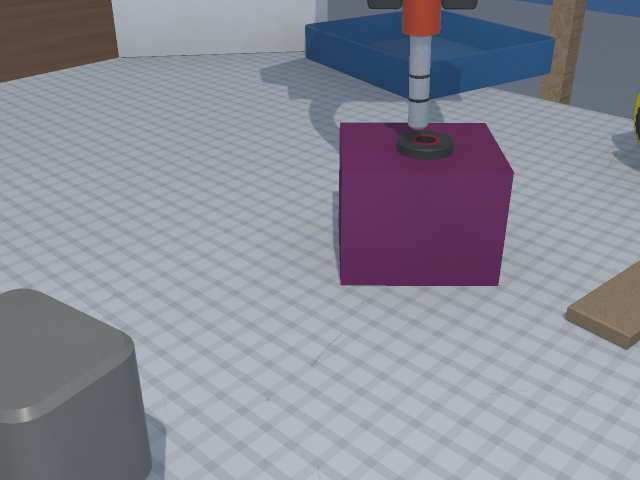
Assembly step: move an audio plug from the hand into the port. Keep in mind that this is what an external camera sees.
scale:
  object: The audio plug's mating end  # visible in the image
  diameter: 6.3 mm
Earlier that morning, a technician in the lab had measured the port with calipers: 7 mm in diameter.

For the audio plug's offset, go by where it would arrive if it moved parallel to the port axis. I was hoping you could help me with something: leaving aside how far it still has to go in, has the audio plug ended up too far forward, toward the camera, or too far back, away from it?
forward
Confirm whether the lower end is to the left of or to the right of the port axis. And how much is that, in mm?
left, 3 mm
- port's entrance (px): (425, 139)
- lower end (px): (417, 127)
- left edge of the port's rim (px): (414, 139)
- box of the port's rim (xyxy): [414, 136, 436, 143]
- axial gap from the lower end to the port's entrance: 6 mm
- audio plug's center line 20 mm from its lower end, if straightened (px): (422, 65)
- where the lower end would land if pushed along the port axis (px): (416, 144)
